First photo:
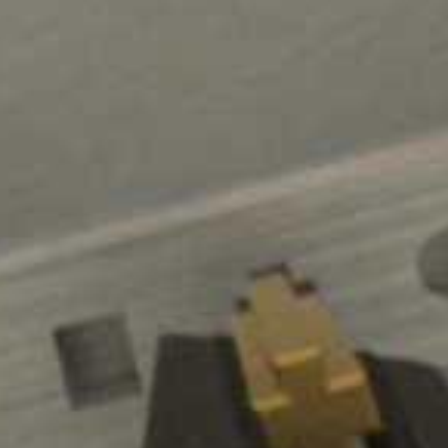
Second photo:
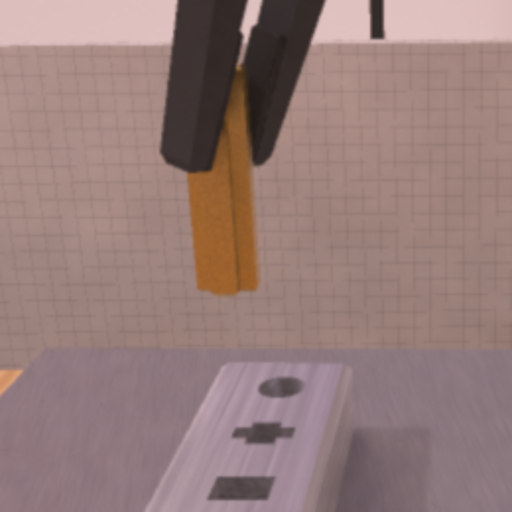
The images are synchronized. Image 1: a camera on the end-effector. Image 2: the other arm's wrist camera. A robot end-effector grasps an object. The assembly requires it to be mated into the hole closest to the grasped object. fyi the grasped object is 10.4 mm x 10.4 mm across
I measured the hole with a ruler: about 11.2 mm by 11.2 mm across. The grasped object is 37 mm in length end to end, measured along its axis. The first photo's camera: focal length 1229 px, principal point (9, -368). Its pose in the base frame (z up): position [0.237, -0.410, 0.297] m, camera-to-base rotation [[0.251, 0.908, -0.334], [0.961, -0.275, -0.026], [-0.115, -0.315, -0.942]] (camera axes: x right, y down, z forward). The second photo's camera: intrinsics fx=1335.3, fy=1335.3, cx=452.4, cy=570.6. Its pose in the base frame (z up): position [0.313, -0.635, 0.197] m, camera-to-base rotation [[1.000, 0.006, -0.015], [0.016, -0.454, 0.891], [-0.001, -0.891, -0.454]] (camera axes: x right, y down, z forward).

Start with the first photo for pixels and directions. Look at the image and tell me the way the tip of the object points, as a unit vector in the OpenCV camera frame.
[0.12, 0.31, 0.94]
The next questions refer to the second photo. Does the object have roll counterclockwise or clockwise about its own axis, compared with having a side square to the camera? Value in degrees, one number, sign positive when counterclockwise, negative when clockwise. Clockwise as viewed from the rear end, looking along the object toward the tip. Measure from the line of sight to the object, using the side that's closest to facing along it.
-10
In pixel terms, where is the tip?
(229, 288)
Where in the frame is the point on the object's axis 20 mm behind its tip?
(220, 171)
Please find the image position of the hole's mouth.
(263, 432)
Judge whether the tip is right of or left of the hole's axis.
Left
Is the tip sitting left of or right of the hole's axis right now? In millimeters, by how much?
Left, 4 mm
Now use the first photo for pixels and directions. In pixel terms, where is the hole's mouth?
(280, 311)
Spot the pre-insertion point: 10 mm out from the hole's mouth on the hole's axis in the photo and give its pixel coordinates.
(287, 327)
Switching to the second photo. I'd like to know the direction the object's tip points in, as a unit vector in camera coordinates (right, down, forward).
[0.00, 0.89, 0.45]
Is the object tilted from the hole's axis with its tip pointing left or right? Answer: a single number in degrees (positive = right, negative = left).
0
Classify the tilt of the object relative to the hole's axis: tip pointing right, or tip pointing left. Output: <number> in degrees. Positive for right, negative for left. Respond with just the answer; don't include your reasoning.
0
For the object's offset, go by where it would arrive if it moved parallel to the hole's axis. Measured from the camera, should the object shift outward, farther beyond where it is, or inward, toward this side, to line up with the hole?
Outward
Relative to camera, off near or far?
Near
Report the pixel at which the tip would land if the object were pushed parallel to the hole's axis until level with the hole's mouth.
(240, 435)
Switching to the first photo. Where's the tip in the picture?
(278, 326)
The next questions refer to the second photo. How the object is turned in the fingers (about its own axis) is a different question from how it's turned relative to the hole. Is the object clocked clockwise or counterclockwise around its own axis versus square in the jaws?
Counterclockwise
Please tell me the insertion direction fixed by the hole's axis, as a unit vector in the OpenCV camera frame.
[0.00, 0.89, 0.45]
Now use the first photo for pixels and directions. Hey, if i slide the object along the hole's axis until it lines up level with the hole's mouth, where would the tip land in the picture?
(259, 282)
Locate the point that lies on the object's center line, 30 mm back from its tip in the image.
(307, 397)
